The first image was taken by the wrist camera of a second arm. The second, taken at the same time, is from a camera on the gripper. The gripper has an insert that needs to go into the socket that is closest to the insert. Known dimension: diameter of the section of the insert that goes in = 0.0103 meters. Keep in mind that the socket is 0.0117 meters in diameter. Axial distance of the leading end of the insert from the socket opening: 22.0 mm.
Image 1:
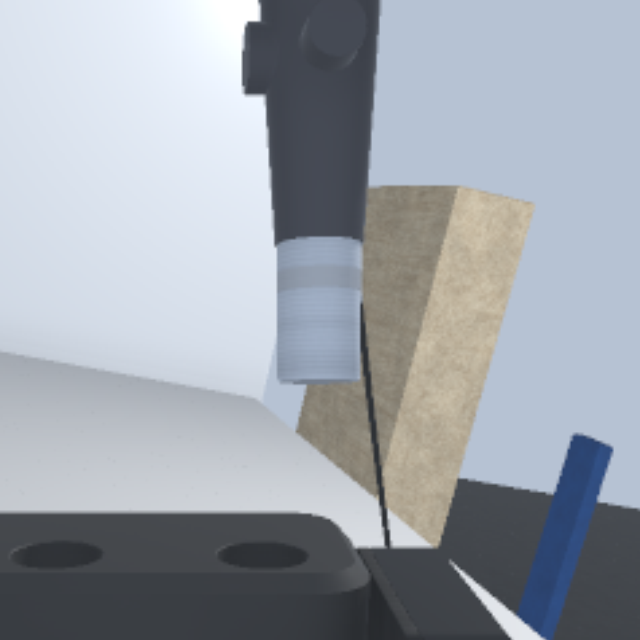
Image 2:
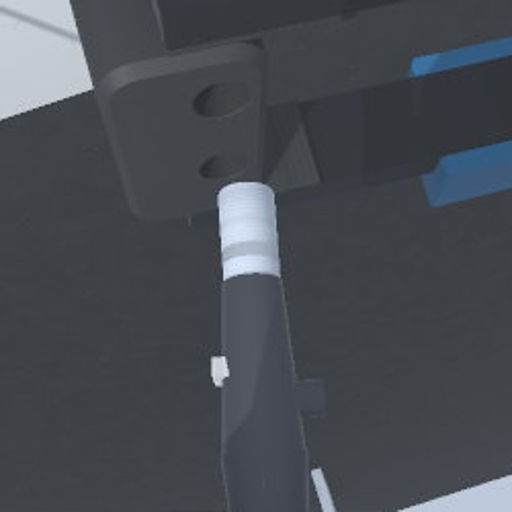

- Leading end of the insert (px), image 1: (318, 381)
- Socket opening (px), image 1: (262, 554)
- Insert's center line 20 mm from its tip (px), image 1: (319, 217)
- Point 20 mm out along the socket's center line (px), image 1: (266, 399)
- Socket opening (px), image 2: (222, 100)
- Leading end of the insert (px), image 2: (246, 194)
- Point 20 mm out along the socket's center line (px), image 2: (250, 198)
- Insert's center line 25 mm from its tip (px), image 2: (255, 327)
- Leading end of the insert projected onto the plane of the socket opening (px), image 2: (214, 81)
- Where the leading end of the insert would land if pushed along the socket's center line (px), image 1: (312, 551)
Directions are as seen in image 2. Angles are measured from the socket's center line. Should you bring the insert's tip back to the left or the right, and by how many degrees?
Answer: The left, 11°
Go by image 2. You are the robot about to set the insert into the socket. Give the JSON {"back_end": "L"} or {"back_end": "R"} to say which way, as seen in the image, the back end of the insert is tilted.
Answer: {"back_end": "L"}
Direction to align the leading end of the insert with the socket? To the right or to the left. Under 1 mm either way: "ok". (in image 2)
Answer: ok
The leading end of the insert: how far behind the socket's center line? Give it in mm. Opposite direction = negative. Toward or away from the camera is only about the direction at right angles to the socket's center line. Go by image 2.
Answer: -6.7
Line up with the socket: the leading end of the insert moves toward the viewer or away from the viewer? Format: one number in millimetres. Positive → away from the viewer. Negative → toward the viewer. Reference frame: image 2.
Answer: +6.7
